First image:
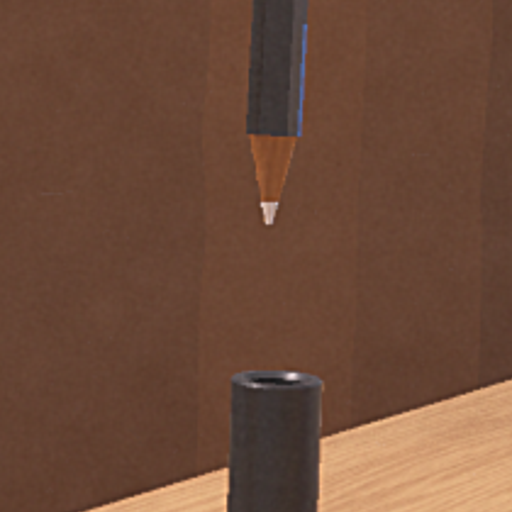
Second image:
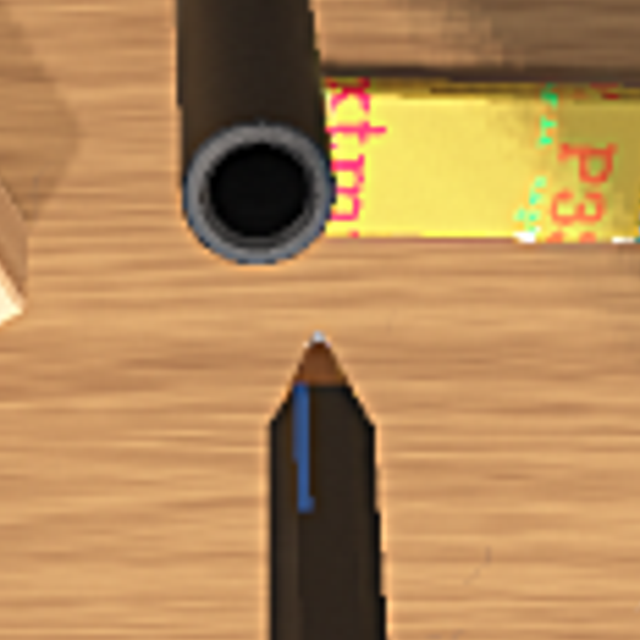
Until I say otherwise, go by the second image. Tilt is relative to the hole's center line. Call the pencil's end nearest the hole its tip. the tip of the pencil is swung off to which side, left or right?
right
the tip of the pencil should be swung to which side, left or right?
left
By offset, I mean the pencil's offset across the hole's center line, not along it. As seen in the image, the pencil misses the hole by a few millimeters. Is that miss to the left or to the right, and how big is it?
To the right, 4 mm
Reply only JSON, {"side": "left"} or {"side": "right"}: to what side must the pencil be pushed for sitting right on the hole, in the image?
{"side": "left"}
